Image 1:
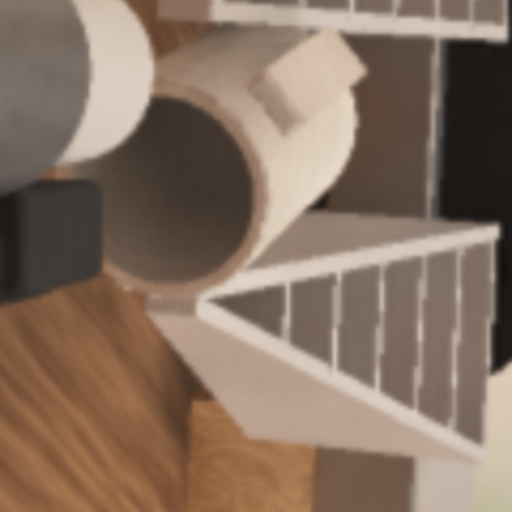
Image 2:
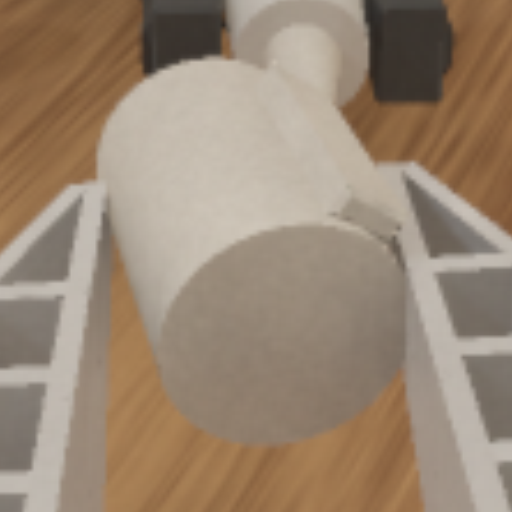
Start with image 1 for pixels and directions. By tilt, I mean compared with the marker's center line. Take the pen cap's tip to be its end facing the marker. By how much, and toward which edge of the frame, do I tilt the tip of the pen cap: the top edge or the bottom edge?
12° toward the top edge
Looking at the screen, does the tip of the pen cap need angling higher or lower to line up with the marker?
Higher
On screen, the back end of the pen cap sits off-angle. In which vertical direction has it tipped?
Up
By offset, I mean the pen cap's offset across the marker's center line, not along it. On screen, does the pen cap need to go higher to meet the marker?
Yes
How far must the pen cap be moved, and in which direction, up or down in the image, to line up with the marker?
9.8 mm up
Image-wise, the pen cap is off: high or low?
Low
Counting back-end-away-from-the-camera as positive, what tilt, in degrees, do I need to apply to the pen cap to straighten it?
2 degrees
